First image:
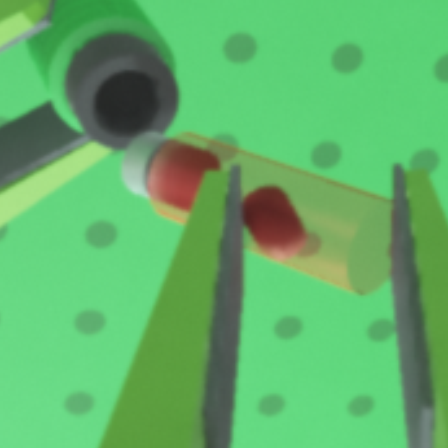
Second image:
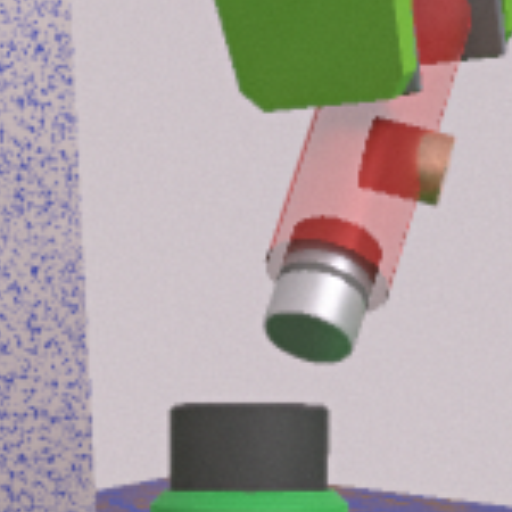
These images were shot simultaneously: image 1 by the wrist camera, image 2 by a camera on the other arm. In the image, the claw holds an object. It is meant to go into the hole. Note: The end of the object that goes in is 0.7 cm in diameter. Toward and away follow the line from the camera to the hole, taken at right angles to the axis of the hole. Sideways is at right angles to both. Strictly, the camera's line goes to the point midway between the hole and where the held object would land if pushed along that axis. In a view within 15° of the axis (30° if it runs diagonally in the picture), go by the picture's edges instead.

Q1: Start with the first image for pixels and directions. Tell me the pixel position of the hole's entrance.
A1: (128, 103)
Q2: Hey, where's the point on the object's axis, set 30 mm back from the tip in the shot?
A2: (363, 242)
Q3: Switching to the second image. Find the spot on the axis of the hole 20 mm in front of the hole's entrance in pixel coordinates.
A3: (248, 131)
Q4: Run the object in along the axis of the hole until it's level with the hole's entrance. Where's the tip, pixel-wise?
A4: (307, 403)
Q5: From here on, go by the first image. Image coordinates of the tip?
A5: (143, 161)
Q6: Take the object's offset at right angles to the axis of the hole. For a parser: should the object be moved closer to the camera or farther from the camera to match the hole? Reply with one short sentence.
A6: It should be moved closer to the camera.
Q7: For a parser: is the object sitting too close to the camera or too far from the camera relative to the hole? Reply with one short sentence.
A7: It is too far from the camera.
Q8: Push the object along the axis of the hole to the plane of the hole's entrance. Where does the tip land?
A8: (133, 144)
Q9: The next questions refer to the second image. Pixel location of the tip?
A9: (307, 338)
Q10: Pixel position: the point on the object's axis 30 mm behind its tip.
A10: (407, 24)
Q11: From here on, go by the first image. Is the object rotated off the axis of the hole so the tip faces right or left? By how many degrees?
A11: Left, 29 deg
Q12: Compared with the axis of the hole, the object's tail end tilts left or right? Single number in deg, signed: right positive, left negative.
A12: 29
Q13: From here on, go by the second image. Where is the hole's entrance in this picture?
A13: (249, 404)
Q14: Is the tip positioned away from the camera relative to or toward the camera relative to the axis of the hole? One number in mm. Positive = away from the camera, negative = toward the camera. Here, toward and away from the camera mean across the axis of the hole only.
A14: -2.5
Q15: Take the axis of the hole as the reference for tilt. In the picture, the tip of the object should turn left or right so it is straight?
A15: right
